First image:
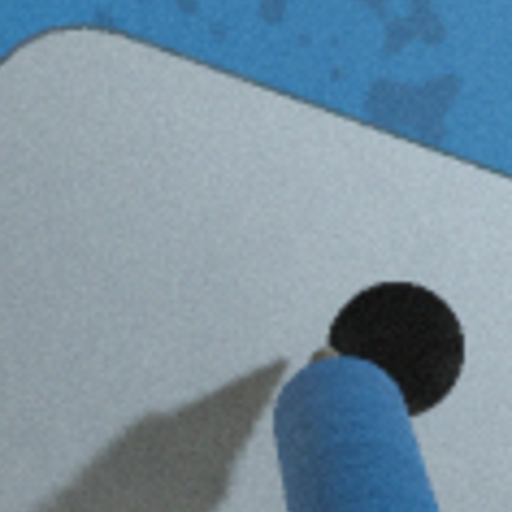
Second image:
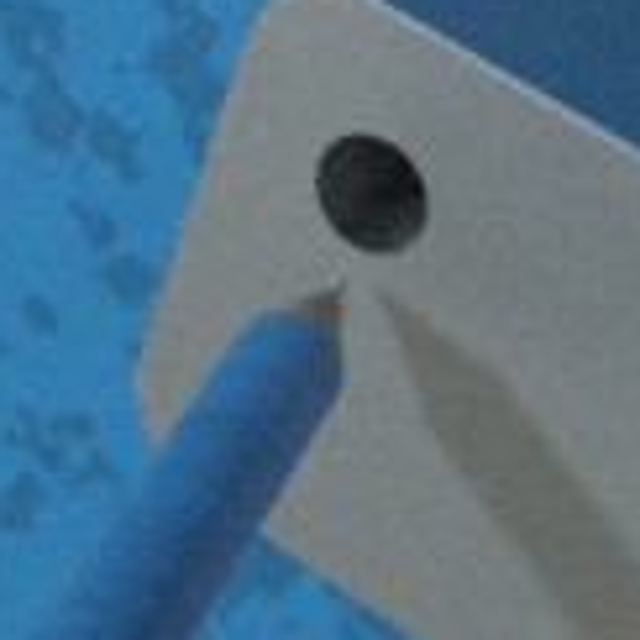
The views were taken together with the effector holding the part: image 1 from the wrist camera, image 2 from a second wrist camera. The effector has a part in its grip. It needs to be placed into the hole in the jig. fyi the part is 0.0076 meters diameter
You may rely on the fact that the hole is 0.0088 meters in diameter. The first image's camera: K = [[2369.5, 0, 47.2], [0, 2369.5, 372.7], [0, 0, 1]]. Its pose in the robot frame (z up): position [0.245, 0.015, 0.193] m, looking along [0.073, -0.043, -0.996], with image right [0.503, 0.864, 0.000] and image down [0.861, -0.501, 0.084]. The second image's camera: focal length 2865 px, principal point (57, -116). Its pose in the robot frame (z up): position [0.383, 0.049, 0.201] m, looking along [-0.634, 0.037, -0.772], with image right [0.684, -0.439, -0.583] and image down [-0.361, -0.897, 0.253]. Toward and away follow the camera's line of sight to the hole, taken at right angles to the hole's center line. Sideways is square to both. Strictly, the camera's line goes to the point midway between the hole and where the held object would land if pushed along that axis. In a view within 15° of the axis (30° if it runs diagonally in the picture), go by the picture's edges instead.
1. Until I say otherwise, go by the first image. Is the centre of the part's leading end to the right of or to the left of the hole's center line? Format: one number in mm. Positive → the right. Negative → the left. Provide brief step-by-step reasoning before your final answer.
Leading end at (322, 351), hole at (395, 350)
Gap along the axis ≈ 3.8 mm
Pushed straight in, it lands at (315, 346)
Its miss has a component of 80.1 px to the left
Scale that way ≈ 15.78 px/mm
Offset = 80.1 / 15.78 = 5.1 mm
So: -5.1
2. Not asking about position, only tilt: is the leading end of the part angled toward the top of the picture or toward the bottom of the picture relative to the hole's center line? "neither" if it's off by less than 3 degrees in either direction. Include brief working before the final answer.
Leading end at (322, 351)
20 mm back along its center line: (351, 469)
If it were straight, that would be at (365, 379)
The difference has a component of 92.0 px toward the bottom of the picture
At about 18.57 px/mm, that's 92.0 / 18.57 = 5.0 mm
Its back end leans asin(5.0 / 20) = 14° that way, so its leading end points toward the top of the picture
So: up
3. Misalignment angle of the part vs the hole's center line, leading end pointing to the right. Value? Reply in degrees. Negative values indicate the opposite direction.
+2
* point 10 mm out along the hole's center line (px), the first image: (420, 363)
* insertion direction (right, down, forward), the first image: [0.00, -0.08, 1.00]
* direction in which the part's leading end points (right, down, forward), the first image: [0.03, -0.33, 0.94]
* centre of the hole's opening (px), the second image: (371, 194)
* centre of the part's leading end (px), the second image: (340, 282)
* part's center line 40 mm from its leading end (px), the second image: (142, 592)
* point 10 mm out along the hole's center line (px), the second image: (295, 246)
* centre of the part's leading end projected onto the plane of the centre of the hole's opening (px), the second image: (368, 262)
